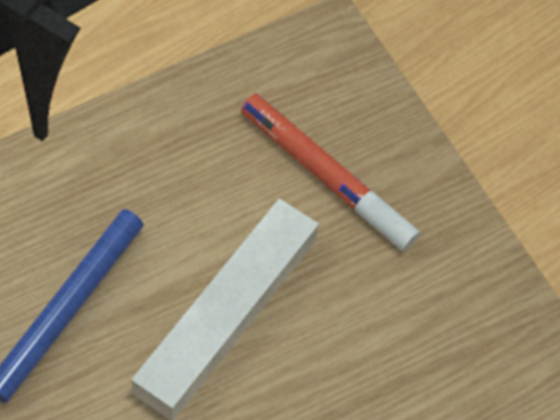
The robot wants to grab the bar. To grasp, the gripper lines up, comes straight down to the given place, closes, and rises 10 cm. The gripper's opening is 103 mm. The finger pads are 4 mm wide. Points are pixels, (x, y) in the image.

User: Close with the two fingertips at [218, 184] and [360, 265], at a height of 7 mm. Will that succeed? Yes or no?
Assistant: Yes
